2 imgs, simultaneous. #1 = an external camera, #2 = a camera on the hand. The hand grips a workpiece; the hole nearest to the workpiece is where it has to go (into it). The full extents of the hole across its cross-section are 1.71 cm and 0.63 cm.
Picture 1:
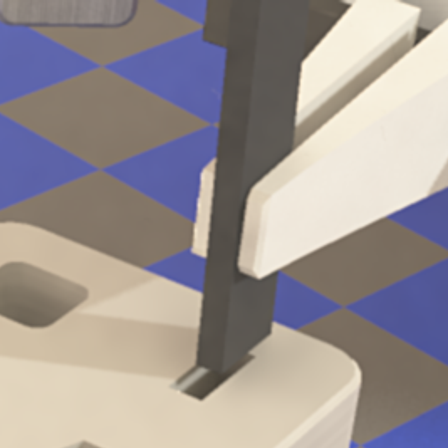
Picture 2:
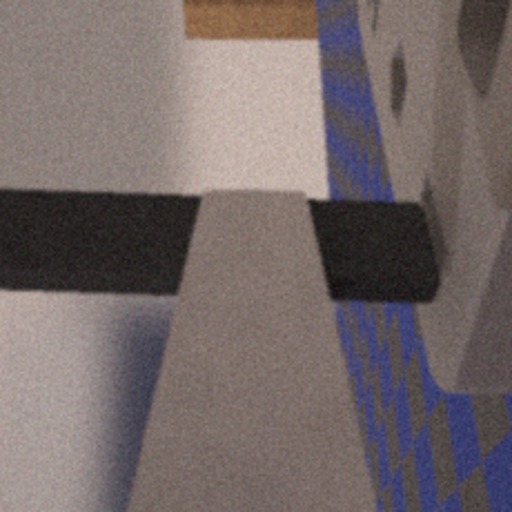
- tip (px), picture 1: [233, 352]
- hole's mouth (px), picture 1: [212, 371]
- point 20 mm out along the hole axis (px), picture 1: [227, 264]
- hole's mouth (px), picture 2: [432, 223]
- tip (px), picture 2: [429, 251]
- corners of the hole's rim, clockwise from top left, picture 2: [426, 170], [447, 250], [440, 280], [420, 199]
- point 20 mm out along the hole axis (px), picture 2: [300, 222]
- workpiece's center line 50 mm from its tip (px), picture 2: [88, 240]
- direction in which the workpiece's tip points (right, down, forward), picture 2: [1.00, 0.03, 0.01]
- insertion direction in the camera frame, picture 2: [1.00, 0.01, -0.01]
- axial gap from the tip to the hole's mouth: 0.13 cm
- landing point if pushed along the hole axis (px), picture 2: [438, 251]
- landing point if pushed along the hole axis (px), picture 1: [232, 359]
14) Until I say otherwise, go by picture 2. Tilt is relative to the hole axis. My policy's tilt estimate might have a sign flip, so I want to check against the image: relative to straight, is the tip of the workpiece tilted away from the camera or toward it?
The tip is tilted away from the camera.
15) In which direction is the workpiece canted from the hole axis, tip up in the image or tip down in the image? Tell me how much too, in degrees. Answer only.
down, 1°
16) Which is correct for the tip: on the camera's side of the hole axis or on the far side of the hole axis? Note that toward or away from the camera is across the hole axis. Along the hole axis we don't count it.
camera's side
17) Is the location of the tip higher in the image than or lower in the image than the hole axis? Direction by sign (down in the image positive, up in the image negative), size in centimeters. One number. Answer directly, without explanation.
0.42
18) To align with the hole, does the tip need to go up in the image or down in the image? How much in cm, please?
up, 0.42 cm
